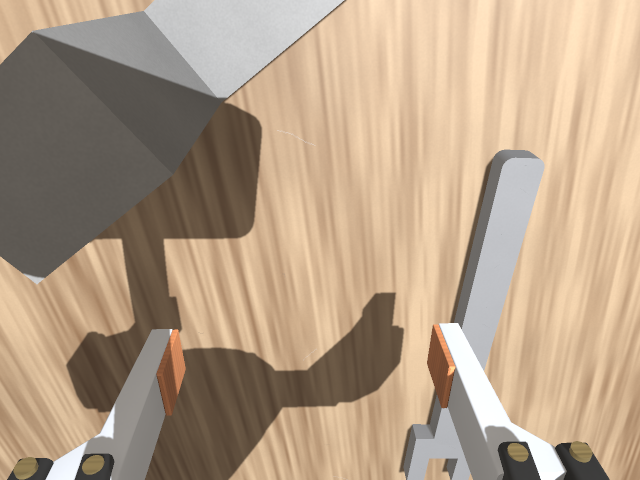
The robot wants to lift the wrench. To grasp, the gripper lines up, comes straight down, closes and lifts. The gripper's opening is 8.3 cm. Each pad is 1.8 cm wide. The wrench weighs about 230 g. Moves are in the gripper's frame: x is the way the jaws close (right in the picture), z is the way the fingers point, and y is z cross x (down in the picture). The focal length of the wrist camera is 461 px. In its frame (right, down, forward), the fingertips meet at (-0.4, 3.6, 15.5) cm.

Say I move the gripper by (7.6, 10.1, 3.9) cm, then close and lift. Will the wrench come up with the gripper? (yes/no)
yes

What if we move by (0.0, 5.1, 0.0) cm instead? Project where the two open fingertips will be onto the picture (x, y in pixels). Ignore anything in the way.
(201, 449) and (414, 443)

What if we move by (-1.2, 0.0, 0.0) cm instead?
(144, 350) and (392, 344)
